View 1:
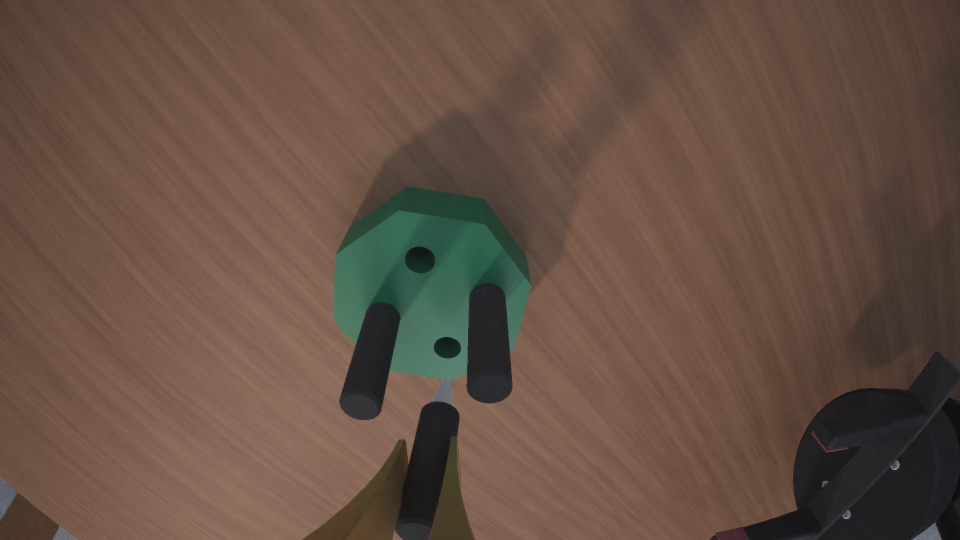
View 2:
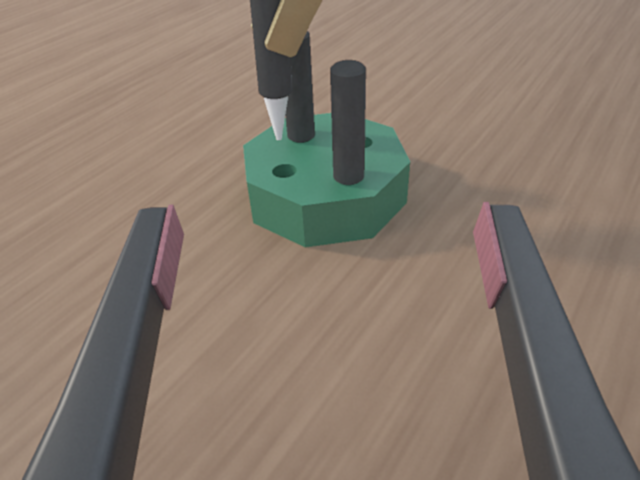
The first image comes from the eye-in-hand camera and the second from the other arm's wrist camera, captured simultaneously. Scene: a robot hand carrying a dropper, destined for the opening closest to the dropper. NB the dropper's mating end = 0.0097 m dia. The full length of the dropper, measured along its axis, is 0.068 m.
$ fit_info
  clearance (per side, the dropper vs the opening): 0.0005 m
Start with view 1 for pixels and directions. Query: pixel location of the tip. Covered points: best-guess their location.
(447, 377)
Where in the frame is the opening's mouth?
(447, 347)
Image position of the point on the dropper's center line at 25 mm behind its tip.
(438, 425)
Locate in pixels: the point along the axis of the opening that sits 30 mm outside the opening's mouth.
(443, 402)
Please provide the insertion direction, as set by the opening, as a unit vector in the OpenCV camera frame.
[0.00, -0.50, 0.87]
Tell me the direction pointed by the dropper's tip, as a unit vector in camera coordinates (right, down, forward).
[0.07, -0.46, 0.88]
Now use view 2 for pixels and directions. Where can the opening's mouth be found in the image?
(284, 170)
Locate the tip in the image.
(279, 139)
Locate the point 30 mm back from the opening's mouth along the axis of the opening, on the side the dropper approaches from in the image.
(277, 107)
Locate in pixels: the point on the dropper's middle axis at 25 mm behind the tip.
(274, 79)
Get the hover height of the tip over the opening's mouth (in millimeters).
16 mm
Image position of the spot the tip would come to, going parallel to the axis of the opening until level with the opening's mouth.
(282, 172)
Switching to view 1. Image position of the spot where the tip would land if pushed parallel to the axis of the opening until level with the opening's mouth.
(449, 349)
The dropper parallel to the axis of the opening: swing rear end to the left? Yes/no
no
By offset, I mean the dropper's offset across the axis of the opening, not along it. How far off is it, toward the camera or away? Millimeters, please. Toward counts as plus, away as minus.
-1 mm
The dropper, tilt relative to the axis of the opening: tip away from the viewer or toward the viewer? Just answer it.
away
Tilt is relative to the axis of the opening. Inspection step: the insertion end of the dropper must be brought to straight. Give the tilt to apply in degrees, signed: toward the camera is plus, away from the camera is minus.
2°
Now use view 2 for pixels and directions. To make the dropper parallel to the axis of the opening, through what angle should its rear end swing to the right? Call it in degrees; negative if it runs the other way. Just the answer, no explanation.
-1
